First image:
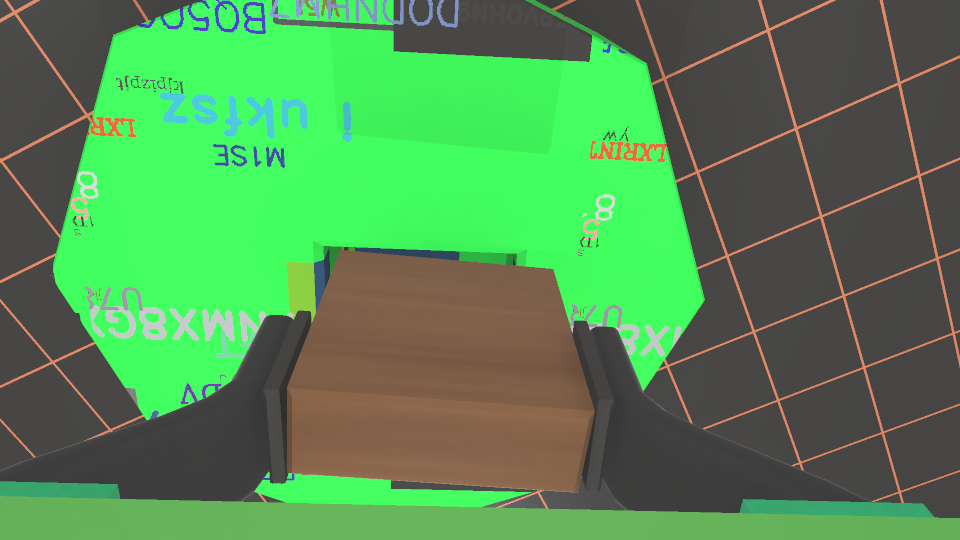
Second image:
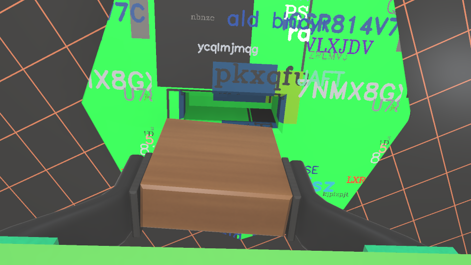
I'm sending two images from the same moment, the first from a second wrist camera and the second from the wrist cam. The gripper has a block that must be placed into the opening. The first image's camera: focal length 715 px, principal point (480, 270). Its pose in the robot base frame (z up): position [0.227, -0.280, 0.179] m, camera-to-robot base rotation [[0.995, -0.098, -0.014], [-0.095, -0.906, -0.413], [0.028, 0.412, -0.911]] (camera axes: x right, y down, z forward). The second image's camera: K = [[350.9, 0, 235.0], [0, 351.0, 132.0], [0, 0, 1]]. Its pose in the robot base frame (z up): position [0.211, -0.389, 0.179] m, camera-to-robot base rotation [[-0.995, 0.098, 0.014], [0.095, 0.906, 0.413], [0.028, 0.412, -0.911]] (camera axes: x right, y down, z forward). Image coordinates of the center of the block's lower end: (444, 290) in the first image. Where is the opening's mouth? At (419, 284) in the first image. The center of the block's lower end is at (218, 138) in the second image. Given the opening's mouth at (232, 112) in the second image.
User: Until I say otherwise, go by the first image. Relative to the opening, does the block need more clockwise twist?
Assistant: No.
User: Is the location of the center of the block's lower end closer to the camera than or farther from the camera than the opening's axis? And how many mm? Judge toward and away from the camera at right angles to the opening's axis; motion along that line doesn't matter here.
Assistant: Closer, 5.5 mm
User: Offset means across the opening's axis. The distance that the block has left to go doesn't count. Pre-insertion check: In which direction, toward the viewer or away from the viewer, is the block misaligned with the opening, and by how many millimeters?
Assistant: Toward the viewer, 5.5 mm
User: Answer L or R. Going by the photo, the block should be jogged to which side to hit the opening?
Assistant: L
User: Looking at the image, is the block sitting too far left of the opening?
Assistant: No
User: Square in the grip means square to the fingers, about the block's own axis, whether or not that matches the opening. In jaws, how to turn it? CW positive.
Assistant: -3°
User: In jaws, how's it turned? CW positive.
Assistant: +3°
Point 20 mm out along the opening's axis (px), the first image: (414, 334)
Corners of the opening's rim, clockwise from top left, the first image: (321, 249), (517, 257), (512, 318), (324, 311)
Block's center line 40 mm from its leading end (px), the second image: (215, 204)
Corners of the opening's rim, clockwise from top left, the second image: (183, 93), (282, 97), (278, 130), (183, 126)
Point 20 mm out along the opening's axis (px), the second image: (233, 133)
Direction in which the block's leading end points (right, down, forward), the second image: [-0.03, -0.41, 0.91]
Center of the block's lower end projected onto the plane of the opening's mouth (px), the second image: (218, 124)
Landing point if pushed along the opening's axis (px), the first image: (445, 261)
